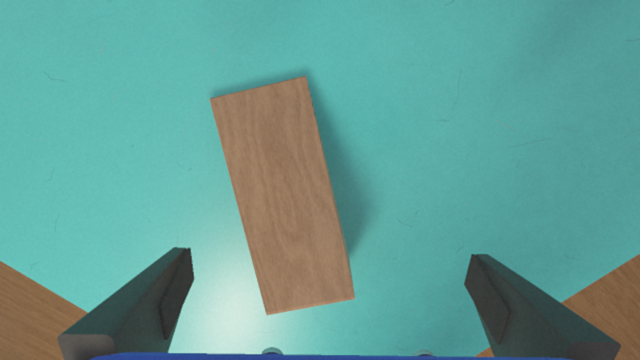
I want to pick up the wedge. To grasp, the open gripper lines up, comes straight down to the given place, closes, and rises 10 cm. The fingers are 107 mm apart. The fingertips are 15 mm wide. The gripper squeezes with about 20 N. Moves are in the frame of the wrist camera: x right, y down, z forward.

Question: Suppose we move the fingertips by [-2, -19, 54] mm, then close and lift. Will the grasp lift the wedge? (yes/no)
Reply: yes
